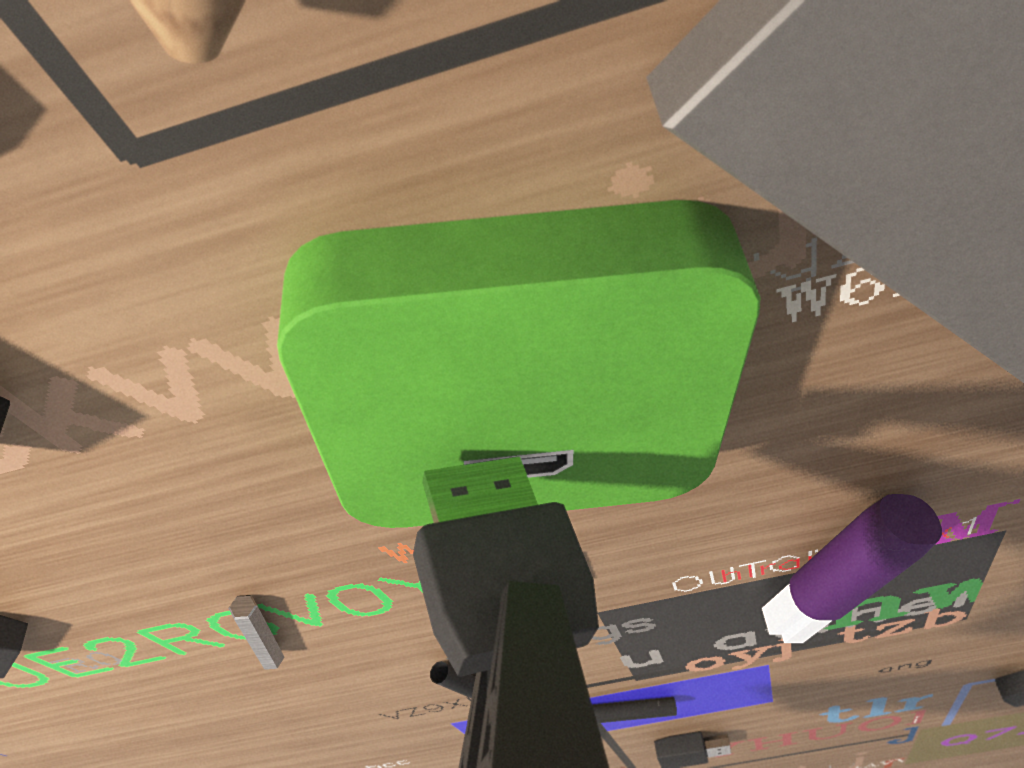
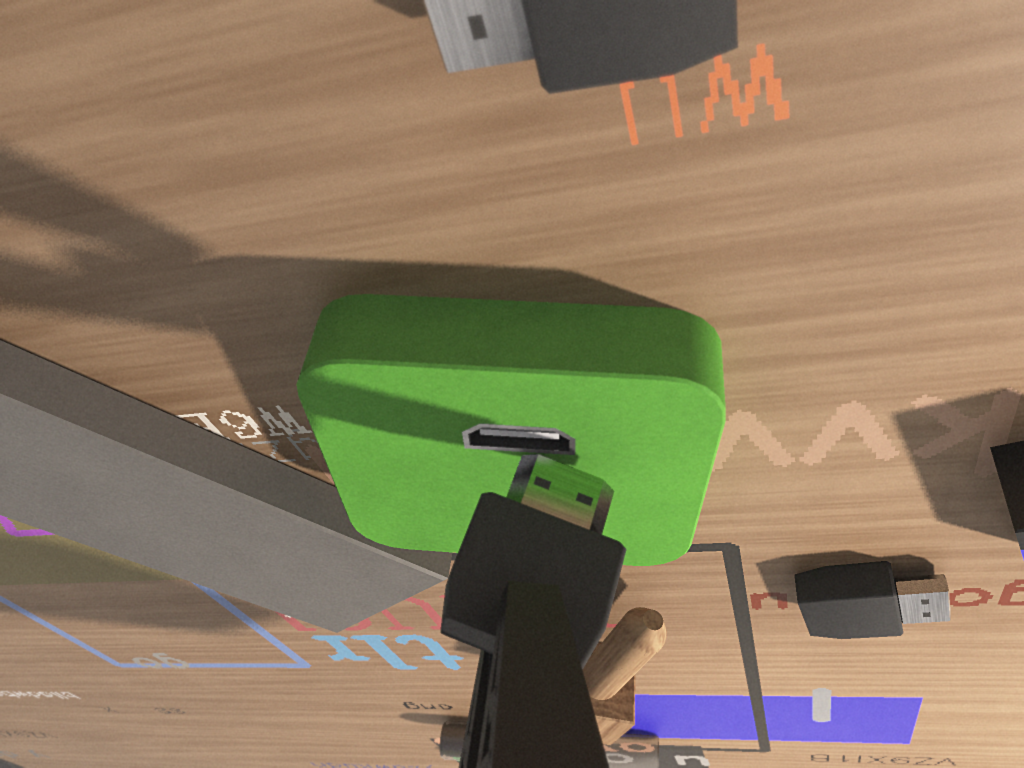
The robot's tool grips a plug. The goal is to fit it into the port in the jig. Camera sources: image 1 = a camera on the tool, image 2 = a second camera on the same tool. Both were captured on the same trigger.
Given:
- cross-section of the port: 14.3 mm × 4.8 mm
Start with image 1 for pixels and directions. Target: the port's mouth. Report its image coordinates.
(519, 466)

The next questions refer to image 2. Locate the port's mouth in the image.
(518, 438)

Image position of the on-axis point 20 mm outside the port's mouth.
(503, 570)

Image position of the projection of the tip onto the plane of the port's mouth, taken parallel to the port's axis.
(568, 458)

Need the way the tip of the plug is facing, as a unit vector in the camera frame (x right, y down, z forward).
[0.30, -0.75, 0.58]

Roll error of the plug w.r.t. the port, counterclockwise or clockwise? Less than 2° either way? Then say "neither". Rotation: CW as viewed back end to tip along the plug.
Clockwise

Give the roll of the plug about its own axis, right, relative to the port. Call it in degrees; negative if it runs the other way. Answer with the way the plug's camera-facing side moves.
+14

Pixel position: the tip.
(567, 473)

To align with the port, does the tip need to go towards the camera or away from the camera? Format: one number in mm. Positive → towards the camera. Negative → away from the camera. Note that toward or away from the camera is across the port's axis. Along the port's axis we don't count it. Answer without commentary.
+4

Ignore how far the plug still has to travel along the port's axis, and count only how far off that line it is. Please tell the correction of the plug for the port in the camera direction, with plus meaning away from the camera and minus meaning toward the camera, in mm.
-4 mm

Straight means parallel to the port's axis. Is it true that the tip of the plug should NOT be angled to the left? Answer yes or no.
no

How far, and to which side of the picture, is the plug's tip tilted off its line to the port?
12° to the right

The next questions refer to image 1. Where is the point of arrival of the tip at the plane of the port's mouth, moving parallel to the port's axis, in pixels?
(469, 456)

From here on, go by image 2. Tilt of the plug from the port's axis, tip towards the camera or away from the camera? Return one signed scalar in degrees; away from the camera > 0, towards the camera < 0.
0

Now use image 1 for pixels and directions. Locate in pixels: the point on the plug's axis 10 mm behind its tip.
(490, 532)

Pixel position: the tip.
(470, 471)

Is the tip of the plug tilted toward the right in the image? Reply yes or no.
no
